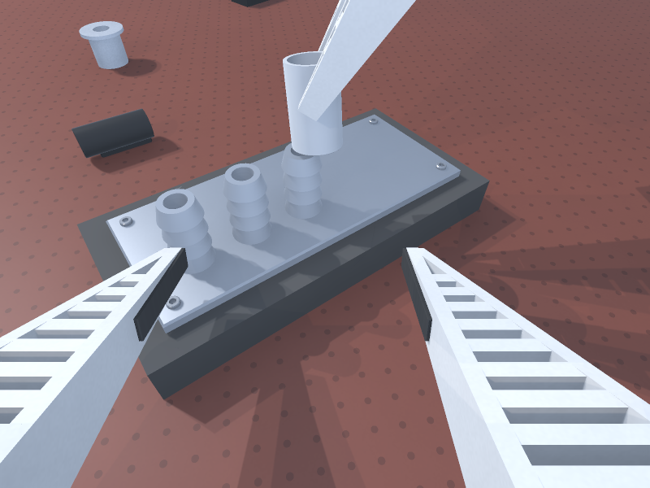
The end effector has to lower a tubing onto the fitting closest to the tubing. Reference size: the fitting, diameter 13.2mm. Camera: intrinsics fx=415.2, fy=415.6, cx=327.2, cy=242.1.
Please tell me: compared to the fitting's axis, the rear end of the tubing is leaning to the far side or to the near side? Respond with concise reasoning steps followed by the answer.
If it were straight, the tubing would be seen about 56° from end-on
It's seen about 66° from end-on
Its rear end leans 66 - 56 = 10° to the far side, so its lower end points to the near side
So: far side
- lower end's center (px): (317, 145)
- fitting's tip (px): (301, 150)
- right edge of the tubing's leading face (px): (342, 143)
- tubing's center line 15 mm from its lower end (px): (314, 96)
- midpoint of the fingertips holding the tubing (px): (310, 99)
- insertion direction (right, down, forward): [-0.01, 0.68, 0.73]
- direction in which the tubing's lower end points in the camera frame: [0.05, 0.80, 0.60]
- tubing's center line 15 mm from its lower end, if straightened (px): (317, 100)
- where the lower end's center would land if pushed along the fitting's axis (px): (317, 149)
